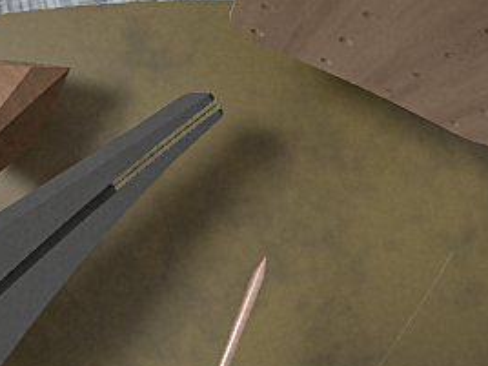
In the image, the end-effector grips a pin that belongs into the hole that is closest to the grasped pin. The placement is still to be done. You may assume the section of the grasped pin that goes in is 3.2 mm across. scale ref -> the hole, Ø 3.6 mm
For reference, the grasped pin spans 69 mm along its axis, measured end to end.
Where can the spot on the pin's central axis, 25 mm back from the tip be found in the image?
(229, 351)
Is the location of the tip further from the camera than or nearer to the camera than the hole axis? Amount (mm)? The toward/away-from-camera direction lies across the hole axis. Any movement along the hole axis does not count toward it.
further, 0.4 mm
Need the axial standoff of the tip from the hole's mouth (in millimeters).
52.4 mm
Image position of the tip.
(265, 257)
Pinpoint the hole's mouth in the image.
(326, 61)
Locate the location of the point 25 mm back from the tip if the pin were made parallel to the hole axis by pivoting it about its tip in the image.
(229, 351)
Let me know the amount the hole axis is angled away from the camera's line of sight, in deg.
71 deg
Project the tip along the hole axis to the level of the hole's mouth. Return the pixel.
(339, 66)
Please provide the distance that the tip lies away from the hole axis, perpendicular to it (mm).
3.4 mm
